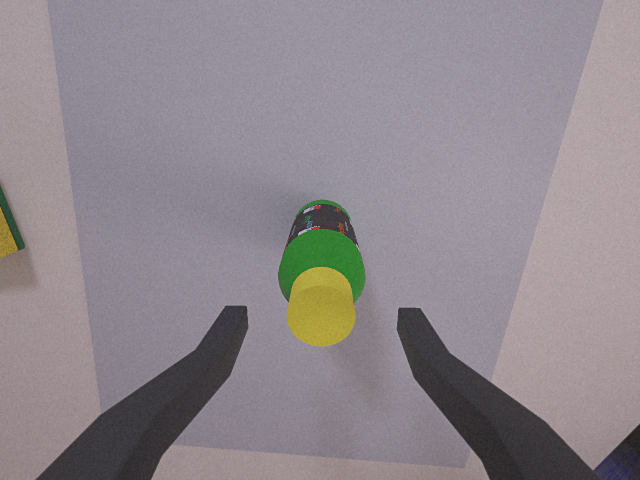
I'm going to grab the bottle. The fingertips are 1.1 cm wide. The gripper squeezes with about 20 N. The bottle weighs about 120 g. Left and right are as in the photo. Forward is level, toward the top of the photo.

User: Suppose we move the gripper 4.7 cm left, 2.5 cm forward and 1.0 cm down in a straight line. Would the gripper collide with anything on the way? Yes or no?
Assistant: Yes
